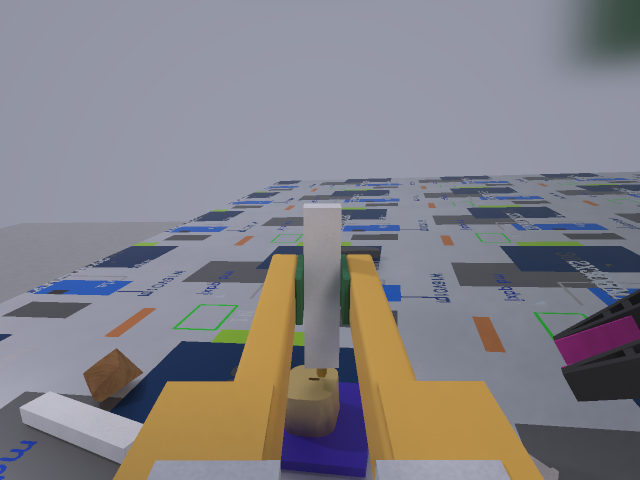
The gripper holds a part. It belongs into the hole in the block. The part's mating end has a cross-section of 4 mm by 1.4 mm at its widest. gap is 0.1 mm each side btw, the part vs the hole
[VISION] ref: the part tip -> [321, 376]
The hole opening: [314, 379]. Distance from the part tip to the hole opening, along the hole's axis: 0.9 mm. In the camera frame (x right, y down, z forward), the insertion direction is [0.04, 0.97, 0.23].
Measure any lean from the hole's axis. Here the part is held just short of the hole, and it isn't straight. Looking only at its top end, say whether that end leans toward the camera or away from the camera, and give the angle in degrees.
Toward the camera, 2.8°
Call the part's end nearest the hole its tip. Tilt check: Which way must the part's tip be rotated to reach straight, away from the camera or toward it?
The tip must be rotated 2.8° toward the camera.
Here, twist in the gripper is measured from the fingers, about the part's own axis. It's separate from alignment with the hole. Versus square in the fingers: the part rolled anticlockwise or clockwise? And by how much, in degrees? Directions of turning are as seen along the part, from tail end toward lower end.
Unclear from this view: somewhere between 35.0° clockwise and 5.0° anticlockwise. I'd look again from closer, or from another side.
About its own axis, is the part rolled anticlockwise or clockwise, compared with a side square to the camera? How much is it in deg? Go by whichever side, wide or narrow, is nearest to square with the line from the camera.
Unclear from this view: somewhere between 8.0° clockwise and 33.0° anticlockwise. A closer look or another angle would help.
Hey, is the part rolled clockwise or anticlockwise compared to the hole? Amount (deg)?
Unclear from this view: somewhere between 10.0° clockwise and 30.0° anticlockwise. I'd look again from closer, or from another side.
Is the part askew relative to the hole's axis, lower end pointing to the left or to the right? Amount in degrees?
2.5° left
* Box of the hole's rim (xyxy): [308, 377, 319, 380]
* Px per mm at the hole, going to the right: 2.8
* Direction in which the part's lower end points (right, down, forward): [0.00, 0.96, 0.28]
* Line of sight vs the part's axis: 56.7°
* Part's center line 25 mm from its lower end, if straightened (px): [318, 312]
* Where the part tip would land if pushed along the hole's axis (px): [321, 378]
